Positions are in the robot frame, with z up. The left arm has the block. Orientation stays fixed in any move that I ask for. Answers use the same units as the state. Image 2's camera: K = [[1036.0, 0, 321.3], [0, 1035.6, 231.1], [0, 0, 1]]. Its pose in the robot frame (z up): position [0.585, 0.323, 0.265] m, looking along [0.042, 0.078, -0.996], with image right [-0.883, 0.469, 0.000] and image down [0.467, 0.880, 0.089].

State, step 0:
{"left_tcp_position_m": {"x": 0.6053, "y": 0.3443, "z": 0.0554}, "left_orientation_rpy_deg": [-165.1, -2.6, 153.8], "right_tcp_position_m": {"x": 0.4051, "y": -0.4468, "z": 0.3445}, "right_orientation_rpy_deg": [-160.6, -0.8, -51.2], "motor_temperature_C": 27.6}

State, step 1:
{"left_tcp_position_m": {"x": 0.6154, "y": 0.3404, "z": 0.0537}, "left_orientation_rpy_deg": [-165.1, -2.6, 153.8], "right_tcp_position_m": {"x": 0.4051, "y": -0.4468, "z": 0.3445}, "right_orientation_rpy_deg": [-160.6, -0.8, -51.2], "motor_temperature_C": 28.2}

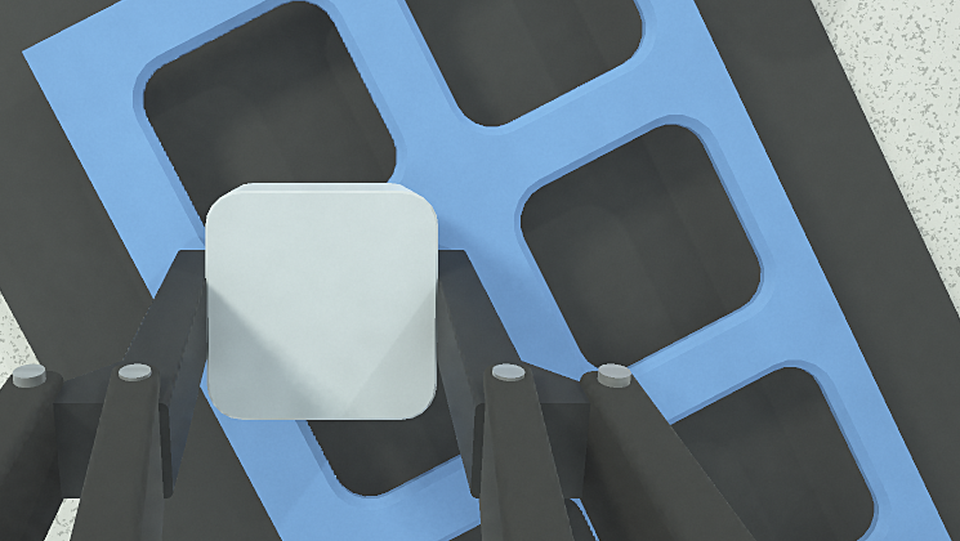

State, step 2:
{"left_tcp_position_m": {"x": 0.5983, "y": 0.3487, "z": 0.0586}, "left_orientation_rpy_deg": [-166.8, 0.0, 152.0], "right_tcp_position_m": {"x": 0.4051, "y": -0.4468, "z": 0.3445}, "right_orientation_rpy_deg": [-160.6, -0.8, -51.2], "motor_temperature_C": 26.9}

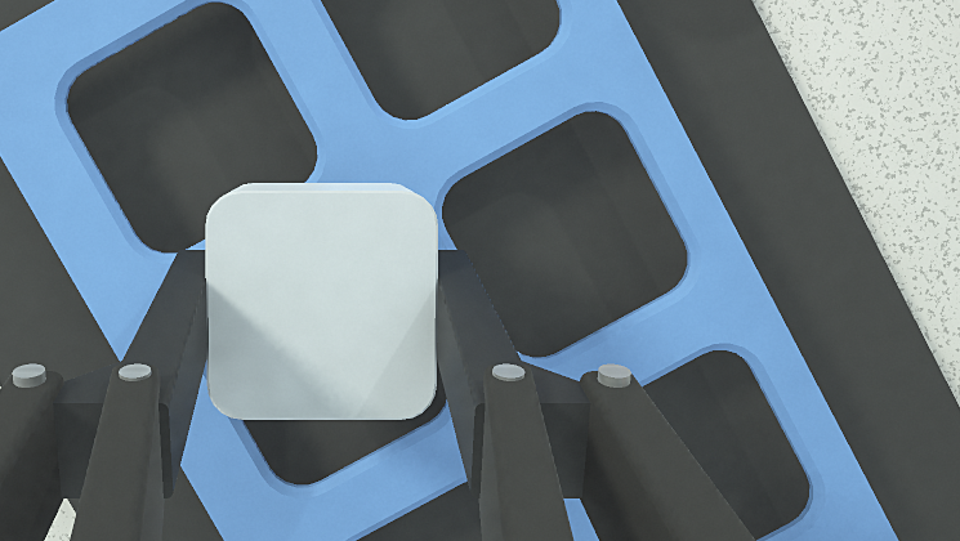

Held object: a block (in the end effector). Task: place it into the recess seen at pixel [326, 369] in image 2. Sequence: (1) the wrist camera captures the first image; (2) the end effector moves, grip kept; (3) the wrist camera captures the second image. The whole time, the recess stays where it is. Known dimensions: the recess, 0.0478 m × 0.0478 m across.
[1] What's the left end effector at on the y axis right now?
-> 0.3487 m

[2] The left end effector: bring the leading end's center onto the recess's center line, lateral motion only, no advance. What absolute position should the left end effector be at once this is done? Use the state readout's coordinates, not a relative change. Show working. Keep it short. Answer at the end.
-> Now at {"x": 0.5983, "y": 0.3487, "z": 0.0586}
Move by {"x": 0.0099, "y": 0.0208, "z": 0.0000}
x: 0.5983 + 0.0099 = 0.6082
y: 0.3487 + 0.0208 = 0.3695
z: 0.0586 + 0.0000 = 0.0586
Answer: {"x": 0.6082, "y": 0.3695, "z": 0.0586}
